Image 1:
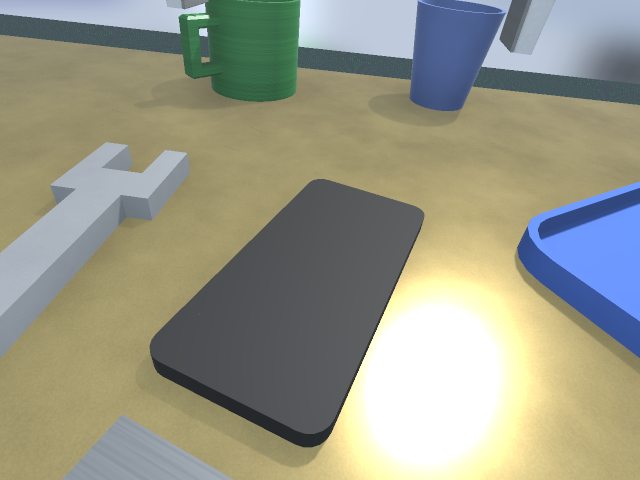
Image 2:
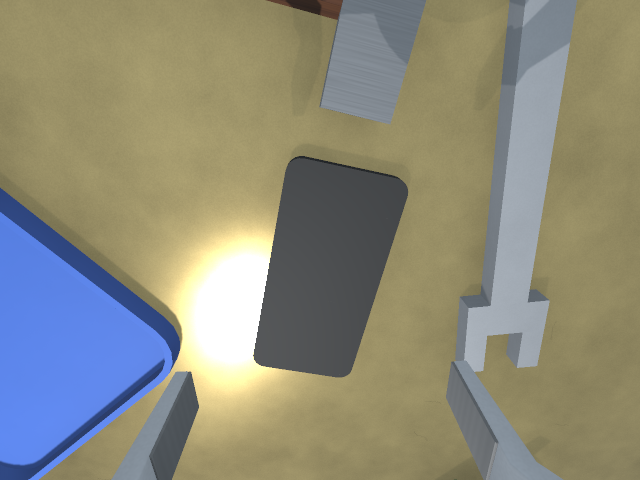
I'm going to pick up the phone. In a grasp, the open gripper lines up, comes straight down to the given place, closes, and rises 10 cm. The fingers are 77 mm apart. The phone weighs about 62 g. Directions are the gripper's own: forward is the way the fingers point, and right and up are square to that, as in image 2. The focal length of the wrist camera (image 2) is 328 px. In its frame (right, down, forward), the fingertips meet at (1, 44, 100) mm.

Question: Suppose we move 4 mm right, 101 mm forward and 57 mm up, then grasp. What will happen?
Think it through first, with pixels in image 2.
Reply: Open fingertips: (247, 153) and (394, 148)
Their height above the table: 4 mm
Way in: clear.
The fingers overlap it by 5 mm from their tips.
They meet a corner or a slope.
That's too steep for friction to hold.
Answer: It slips out as the fingers close.
